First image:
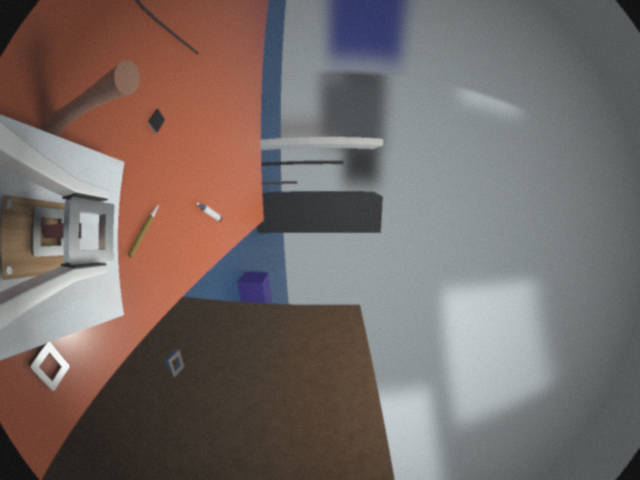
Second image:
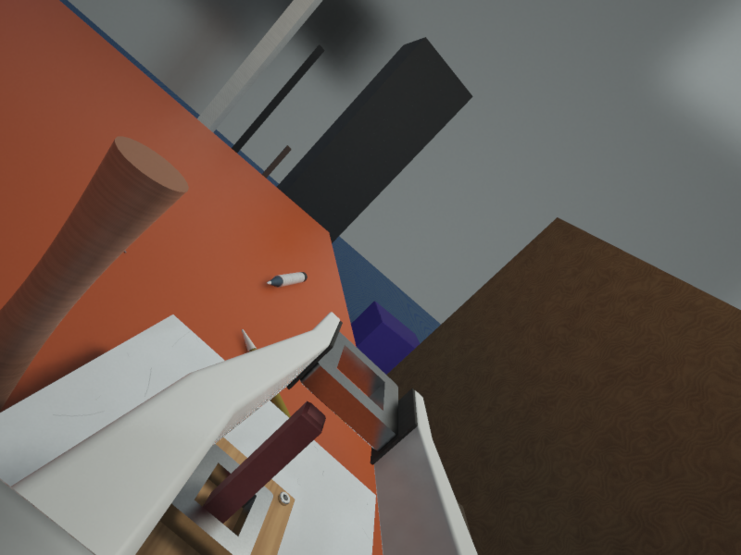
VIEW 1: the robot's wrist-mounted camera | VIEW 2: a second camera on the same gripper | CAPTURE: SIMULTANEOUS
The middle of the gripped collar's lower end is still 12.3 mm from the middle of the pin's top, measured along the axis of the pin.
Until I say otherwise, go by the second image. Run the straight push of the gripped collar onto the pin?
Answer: Yes. It's lined up and straight, so guide it straight on.

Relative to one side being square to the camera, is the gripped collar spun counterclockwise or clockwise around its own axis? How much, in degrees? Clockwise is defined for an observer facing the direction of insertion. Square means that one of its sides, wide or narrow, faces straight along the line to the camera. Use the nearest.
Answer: 15° counterclockwise

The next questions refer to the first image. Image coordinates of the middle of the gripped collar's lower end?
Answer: (85, 231)

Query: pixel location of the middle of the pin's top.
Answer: (76, 230)

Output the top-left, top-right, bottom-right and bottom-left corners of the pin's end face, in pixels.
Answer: (72, 224), (80, 224), (80, 236), (72, 236)

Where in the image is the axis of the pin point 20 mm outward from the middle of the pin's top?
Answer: (92, 229)

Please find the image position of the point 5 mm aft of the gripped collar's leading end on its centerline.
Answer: (90, 231)

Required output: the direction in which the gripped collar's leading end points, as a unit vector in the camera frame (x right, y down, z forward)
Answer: [-1.00, 0.00, 0.00]

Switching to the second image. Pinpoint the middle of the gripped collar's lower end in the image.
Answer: (345, 391)

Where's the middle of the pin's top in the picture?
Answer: (316, 414)

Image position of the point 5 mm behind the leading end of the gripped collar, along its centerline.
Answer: (356, 381)

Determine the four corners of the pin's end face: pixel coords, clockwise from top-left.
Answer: (311, 402), (325, 415), (322, 425), (307, 412)

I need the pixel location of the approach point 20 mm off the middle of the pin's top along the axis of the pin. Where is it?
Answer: (360, 373)

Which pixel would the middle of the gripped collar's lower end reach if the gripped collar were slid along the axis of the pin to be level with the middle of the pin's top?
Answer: (319, 416)

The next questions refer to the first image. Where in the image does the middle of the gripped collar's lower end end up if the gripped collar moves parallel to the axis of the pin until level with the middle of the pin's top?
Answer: (76, 232)
